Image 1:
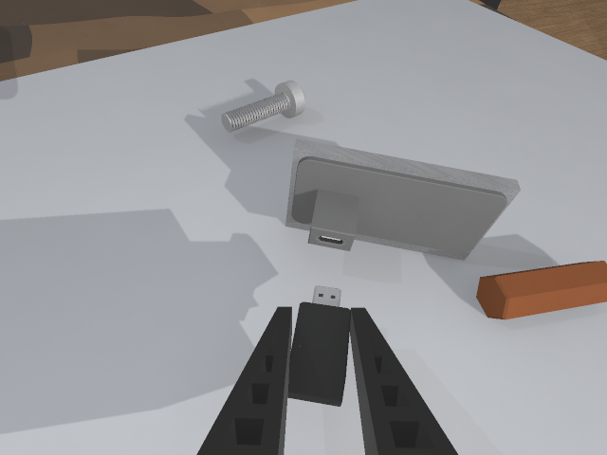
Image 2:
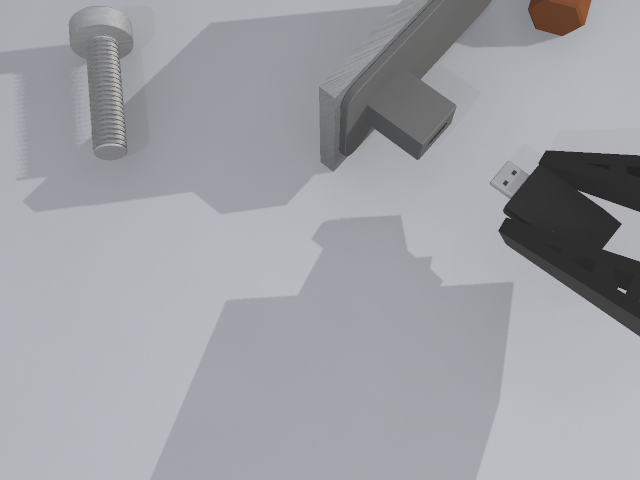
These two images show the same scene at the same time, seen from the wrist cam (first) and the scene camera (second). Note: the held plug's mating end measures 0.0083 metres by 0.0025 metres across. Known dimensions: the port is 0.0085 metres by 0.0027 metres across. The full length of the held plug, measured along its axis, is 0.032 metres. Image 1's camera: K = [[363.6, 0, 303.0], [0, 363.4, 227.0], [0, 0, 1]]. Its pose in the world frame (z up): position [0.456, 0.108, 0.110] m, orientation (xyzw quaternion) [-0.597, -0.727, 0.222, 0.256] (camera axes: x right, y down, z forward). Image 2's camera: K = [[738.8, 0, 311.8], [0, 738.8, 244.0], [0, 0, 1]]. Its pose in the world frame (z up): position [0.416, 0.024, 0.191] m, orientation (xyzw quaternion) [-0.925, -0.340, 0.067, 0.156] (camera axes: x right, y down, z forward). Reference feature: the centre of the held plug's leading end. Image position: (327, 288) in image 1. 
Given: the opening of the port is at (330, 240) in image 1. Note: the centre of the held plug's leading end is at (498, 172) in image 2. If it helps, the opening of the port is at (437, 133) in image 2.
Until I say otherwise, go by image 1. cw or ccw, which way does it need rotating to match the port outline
cw
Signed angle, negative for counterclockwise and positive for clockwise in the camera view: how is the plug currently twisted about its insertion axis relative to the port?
-6°
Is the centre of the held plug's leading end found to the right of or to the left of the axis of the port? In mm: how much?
1.2 mm right
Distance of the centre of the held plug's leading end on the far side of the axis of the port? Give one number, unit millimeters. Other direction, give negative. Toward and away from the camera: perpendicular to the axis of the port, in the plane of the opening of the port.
-0.1
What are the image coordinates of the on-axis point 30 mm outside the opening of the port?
(319, 319)
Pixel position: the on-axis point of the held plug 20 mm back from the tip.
(319, 351)
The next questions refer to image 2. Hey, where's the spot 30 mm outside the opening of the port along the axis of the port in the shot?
(529, 199)
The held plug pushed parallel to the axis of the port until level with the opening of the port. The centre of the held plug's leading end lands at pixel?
(440, 130)
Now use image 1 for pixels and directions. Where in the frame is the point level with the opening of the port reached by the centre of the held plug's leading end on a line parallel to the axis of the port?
(334, 240)
